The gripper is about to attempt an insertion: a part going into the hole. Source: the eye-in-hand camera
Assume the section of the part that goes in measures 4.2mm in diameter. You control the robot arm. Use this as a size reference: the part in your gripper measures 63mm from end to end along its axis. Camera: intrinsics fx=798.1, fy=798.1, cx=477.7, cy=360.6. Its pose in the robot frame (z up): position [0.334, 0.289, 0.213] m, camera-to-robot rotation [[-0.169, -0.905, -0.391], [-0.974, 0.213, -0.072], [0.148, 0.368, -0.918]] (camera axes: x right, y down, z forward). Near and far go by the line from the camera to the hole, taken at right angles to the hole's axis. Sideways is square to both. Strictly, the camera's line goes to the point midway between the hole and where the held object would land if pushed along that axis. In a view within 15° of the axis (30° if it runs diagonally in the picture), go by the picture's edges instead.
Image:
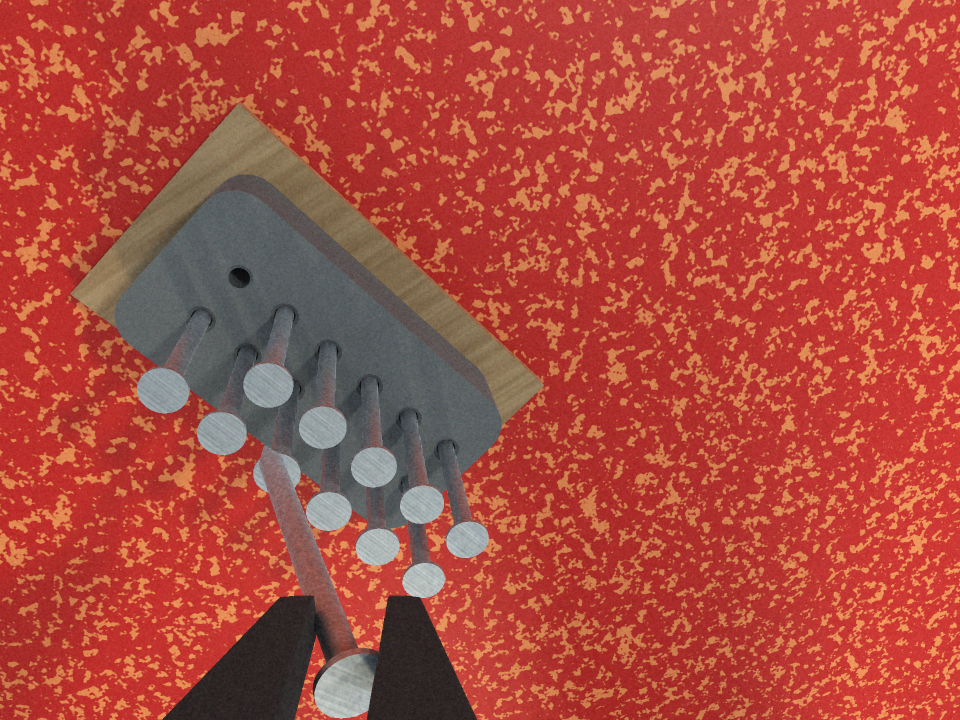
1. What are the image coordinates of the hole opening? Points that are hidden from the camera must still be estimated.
(238, 279)
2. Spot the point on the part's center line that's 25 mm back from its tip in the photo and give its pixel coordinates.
(291, 517)
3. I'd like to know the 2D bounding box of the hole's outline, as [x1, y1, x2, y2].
[227, 269, 249, 289]
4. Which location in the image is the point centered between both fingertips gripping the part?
(352, 612)
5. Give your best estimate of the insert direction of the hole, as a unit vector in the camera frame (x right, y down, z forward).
[-0.15, -0.37, 0.92]
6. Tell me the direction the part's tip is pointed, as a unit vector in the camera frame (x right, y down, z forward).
[-0.39, -0.35, 0.85]
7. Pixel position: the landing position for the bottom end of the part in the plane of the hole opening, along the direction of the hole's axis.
(285, 349)
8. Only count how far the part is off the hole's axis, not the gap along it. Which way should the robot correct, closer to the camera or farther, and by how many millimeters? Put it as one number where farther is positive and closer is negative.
-13.4 mm
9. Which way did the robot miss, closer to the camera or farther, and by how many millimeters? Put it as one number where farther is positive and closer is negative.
+13.4 mm
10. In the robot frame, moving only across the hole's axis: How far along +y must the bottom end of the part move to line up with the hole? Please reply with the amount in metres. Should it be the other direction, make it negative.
0.0058
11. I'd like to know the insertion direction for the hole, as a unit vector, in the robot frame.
[0.00, 0.00, -1.00]
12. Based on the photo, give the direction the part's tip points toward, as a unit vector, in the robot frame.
[0.05, 0.24, -0.97]
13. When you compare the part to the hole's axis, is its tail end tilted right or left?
right
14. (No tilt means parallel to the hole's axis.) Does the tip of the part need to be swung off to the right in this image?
Yes.
